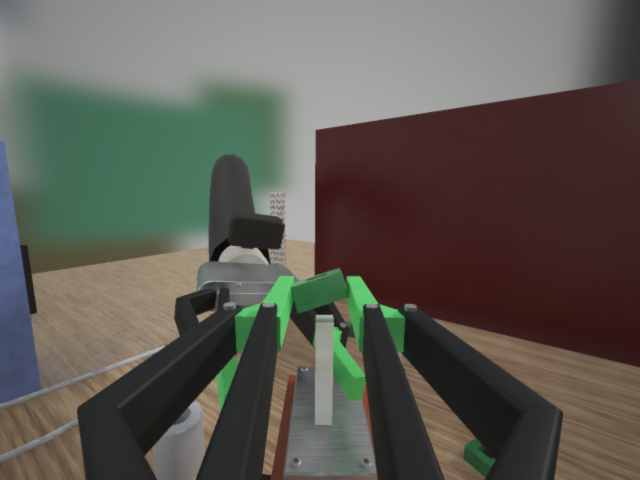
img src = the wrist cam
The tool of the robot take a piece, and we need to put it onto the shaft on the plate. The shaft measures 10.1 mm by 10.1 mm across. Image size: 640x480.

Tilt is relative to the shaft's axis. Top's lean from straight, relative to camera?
11° away from the camera.
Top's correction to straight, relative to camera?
11° toward the camera.
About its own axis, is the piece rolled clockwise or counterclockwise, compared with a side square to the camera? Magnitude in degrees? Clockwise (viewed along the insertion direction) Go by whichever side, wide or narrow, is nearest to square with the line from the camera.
Clockwise, 4°
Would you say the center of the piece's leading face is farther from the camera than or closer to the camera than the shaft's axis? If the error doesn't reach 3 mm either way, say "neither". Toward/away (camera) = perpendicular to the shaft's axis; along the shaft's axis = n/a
neither
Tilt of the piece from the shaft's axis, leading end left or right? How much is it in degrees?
Right, 18°
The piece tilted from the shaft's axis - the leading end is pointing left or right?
Right
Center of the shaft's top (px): (324, 318)
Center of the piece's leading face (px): (323, 300)
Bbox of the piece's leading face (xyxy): [297, 289, 349, 313]
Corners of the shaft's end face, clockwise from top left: (315, 314), (333, 314), (333, 322), (315, 322)
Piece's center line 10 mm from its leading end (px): (318, 283)
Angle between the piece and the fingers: 101°
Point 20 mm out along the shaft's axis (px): (324, 284)
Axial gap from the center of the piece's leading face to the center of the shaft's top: 11.1 mm
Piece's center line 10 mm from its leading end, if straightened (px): (324, 283)
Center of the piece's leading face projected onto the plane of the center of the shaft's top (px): (323, 319)
